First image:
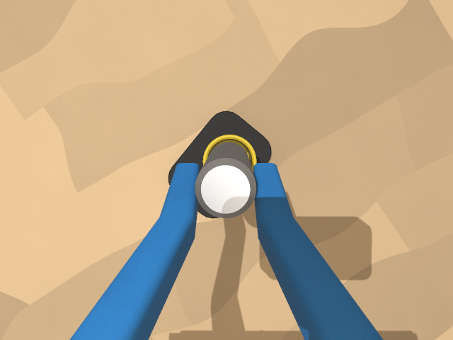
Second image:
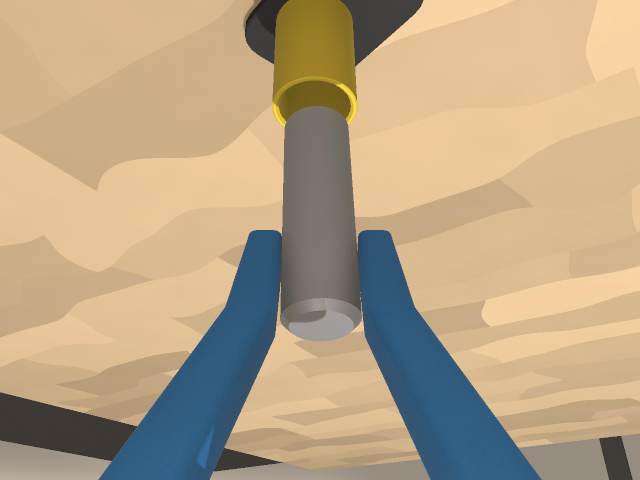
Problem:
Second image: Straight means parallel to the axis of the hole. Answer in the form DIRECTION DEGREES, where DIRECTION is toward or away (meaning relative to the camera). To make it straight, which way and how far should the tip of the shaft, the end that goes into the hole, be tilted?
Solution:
toward 6
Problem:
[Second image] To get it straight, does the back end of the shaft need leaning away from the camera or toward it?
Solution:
Away from the camera
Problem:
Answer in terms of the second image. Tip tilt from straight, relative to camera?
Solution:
6° away from the camera.
